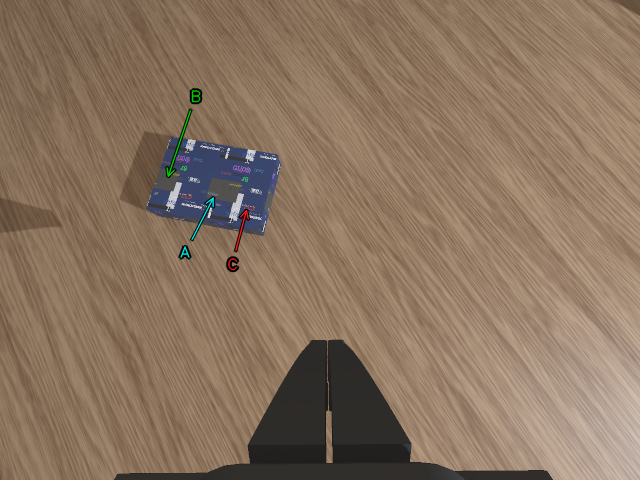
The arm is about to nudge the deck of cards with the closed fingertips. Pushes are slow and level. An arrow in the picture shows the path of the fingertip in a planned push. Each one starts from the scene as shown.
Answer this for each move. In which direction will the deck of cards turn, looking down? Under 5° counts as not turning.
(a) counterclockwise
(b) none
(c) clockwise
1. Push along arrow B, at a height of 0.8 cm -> a
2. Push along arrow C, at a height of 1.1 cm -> a
